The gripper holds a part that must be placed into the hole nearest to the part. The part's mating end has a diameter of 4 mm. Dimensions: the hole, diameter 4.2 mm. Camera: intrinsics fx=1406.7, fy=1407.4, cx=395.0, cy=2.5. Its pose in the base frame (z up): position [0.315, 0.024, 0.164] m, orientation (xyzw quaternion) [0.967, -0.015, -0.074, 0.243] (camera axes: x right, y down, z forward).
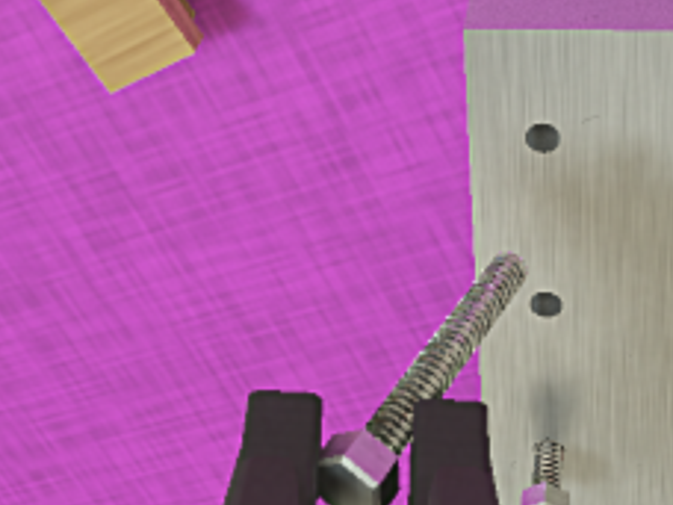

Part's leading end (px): (510, 267)
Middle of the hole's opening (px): (542, 138)
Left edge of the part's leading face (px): (493, 261)
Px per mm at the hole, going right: 8.4
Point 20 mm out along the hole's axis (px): (534, 242)
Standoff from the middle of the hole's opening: 30 mm
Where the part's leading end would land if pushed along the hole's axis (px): (526, 106)
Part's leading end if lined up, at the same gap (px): (529, 302)
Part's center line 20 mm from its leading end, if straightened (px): (496, 413)
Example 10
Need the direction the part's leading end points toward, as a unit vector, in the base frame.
[0.35, -0.04, -0.94]
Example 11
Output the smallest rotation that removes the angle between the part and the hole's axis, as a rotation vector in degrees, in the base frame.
[2, 20, 0]
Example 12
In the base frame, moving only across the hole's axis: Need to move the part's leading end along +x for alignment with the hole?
Yes
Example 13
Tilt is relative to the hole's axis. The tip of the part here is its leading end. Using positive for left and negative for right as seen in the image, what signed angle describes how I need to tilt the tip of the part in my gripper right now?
20.5°
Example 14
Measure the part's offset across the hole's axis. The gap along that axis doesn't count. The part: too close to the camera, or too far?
Too close
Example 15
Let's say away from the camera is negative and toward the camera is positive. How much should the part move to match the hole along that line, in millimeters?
-4 mm
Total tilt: 20.5°
